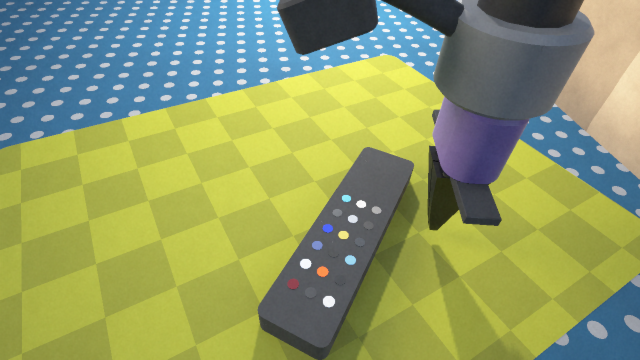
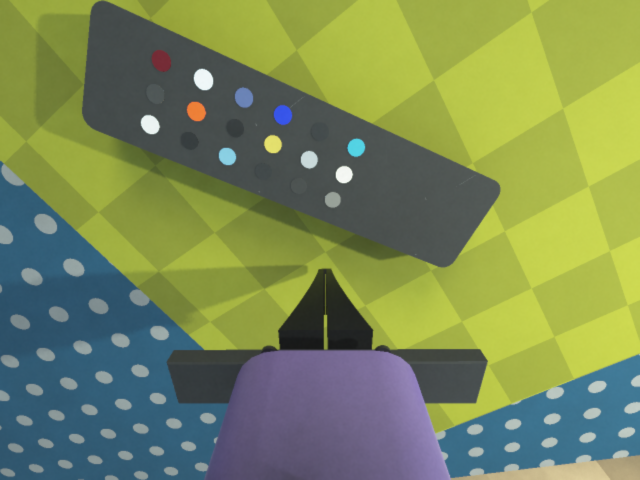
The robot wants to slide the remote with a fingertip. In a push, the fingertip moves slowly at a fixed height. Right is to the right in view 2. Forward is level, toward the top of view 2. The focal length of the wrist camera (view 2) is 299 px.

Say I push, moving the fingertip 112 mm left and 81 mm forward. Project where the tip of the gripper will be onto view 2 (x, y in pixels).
(62, 105)

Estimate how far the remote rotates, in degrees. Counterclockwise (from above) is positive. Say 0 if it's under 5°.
0
